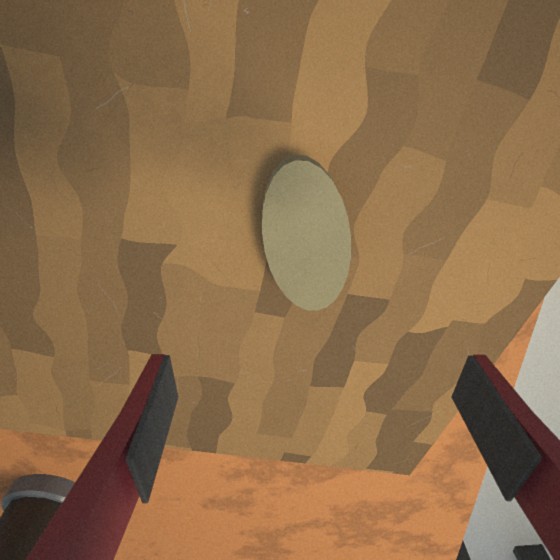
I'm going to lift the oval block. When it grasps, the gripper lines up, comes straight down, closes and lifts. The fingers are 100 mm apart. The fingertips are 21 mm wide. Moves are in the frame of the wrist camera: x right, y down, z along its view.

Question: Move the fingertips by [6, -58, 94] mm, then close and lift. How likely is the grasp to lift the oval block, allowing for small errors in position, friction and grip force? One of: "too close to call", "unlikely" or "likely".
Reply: unlikely
